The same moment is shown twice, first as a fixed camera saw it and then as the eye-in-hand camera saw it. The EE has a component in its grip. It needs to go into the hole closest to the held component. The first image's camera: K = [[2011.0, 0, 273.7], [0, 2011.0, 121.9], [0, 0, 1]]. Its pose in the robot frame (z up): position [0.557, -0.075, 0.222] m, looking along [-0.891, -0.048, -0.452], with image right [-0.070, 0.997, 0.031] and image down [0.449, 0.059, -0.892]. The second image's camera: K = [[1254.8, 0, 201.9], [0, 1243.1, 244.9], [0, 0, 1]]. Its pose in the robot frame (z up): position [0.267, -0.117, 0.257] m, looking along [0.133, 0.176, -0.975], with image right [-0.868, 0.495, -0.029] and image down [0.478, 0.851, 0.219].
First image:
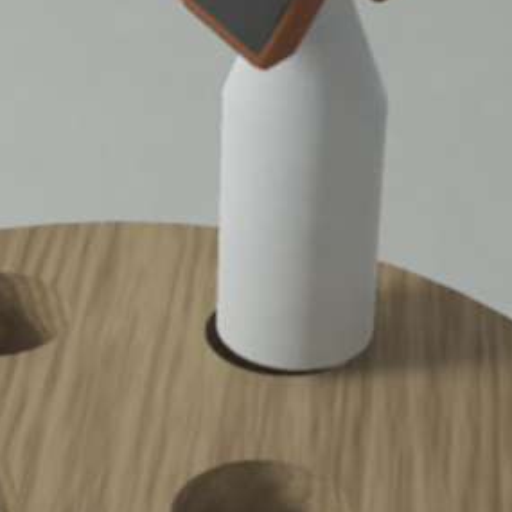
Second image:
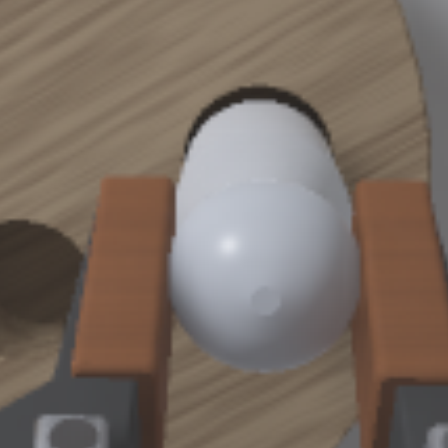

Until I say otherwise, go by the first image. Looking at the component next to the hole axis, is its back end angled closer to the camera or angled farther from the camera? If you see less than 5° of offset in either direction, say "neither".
neither

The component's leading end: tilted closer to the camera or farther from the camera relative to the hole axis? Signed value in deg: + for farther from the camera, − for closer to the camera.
+1

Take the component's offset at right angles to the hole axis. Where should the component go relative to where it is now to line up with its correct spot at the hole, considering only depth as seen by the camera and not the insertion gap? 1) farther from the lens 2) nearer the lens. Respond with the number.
1

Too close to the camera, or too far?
Too close.

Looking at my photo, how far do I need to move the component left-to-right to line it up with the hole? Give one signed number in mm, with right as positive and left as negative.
-1.8 mm

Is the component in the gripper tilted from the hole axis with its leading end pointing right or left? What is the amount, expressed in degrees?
0°

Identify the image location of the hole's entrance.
(283, 331)

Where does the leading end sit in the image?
(295, 327)

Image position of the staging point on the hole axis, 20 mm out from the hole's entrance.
(288, 225)

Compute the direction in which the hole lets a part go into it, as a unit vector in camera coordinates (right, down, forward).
[-0.03, 0.89, 0.45]

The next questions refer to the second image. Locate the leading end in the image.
(258, 173)

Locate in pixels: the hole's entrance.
(258, 160)

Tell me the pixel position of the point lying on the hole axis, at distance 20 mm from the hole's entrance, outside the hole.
(260, 180)

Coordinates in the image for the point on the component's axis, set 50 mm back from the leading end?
(262, 237)

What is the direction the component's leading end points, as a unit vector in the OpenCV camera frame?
[0.04, -0.23, 0.97]

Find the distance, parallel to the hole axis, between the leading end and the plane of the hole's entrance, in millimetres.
1.6 mm

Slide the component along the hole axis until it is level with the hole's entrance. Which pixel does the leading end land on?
(258, 172)

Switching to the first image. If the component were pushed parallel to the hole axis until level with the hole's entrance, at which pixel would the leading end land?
(294, 335)

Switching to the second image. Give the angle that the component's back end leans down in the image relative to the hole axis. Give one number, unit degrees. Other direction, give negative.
0
